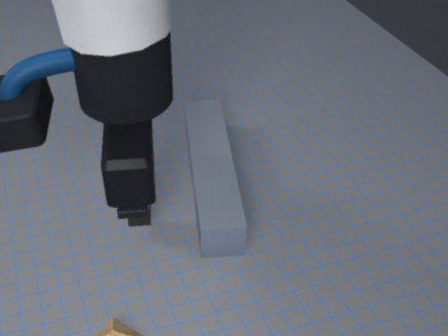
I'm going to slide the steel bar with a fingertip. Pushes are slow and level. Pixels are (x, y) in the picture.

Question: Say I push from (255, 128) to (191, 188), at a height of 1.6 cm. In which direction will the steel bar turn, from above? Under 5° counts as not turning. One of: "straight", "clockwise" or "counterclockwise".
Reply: straight
